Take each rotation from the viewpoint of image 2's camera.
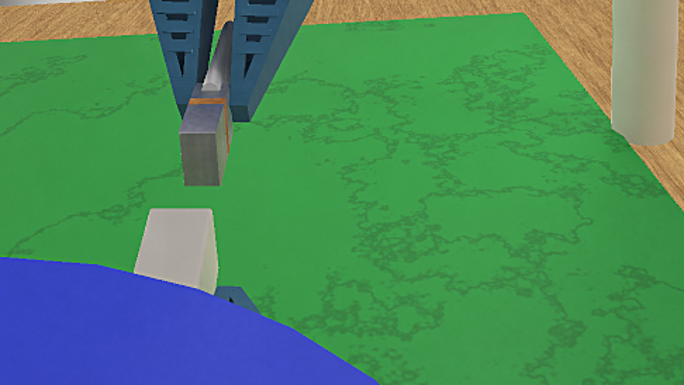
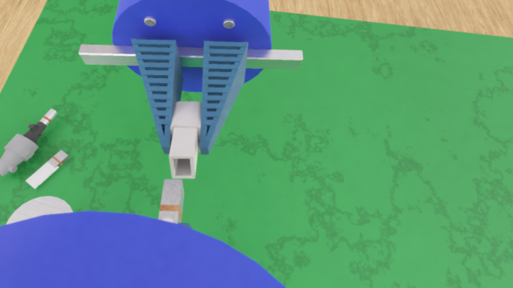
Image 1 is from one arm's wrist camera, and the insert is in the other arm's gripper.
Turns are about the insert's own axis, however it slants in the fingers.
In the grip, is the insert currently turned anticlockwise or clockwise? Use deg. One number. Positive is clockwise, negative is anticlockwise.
3

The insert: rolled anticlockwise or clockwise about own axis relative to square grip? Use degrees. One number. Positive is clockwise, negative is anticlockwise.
3

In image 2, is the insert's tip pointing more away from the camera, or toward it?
Away
